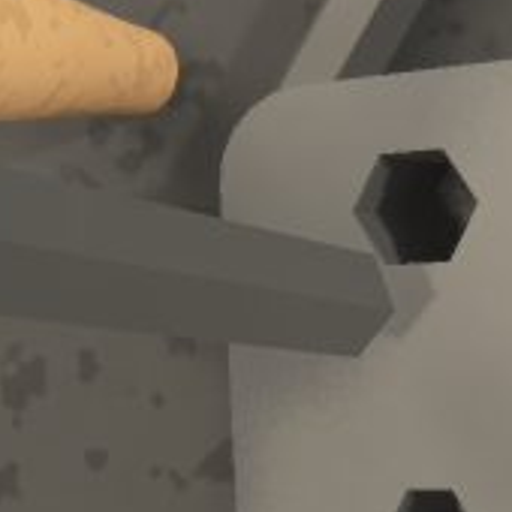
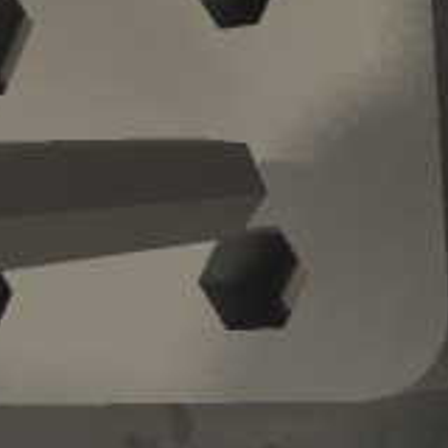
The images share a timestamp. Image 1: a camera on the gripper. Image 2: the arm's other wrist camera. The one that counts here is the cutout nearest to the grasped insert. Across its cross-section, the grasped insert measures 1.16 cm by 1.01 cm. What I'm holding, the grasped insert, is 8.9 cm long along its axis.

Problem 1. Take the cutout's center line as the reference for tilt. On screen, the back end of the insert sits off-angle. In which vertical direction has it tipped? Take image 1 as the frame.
Up

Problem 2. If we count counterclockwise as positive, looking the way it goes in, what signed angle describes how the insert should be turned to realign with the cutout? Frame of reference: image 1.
11.1°

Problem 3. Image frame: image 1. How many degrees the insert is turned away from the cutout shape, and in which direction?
11.1° clockwise

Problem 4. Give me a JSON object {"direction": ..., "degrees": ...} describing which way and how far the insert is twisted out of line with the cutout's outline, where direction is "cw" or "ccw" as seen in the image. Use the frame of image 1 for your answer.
{"direction": "cw", "degrees": 11.1}

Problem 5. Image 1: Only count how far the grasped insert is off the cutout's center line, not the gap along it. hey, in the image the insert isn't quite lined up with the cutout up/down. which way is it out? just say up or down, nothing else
down

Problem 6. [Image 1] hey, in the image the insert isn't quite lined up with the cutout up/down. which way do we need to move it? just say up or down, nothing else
up

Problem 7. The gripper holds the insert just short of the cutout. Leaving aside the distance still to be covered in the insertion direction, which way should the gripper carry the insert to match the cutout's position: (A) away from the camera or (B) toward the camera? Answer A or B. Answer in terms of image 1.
B
